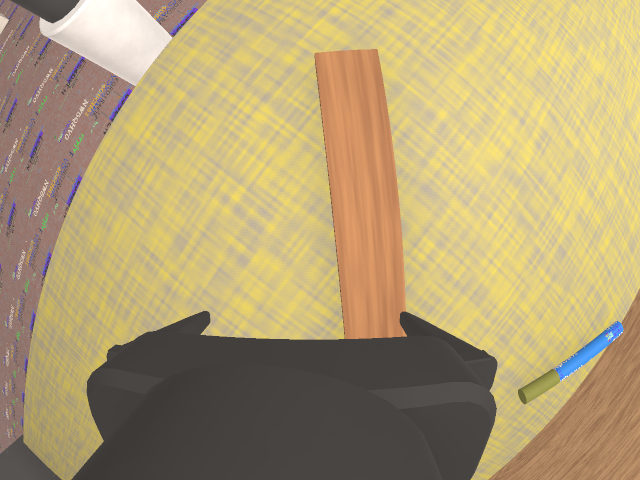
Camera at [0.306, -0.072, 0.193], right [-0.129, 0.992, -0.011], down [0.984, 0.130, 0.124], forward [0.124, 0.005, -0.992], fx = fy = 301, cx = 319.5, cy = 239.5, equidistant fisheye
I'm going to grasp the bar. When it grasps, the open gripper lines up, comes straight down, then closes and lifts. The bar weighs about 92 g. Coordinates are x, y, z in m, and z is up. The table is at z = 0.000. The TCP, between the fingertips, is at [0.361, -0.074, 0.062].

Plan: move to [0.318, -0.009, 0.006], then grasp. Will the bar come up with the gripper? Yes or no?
No

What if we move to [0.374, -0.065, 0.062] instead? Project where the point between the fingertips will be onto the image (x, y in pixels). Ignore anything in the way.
[318, 345]

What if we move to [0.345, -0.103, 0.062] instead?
[246, 278]

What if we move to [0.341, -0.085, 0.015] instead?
[295, 256]

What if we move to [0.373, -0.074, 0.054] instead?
[301, 335]
